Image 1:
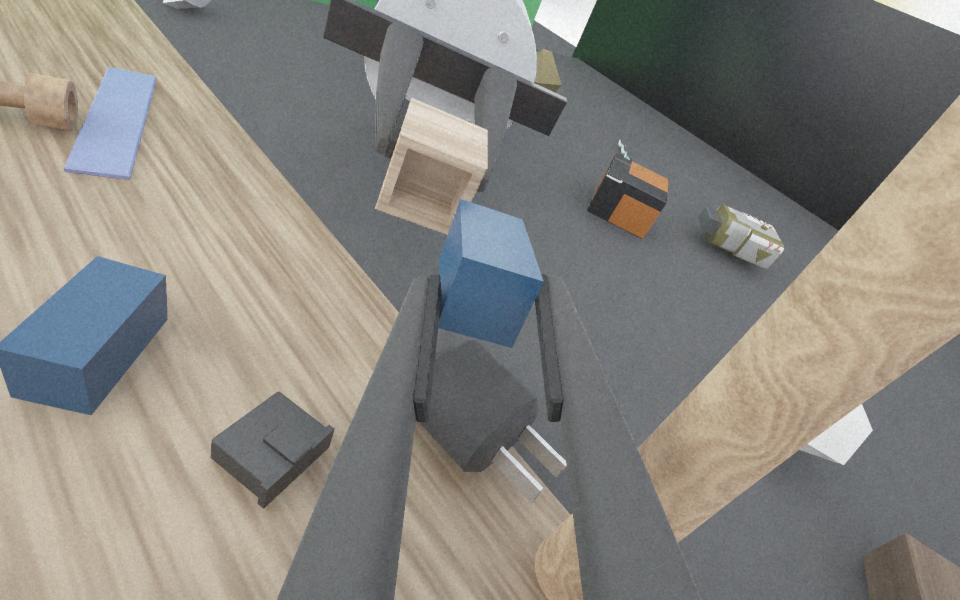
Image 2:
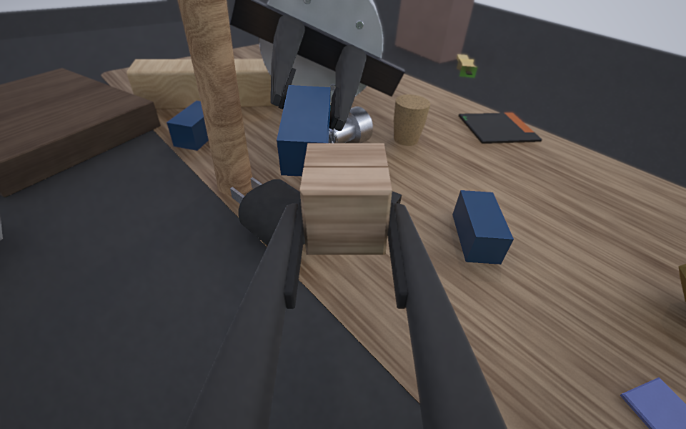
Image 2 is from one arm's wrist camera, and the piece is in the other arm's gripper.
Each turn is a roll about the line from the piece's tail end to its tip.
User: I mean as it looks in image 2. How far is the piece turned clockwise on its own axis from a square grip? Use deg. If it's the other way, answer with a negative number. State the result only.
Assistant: -20
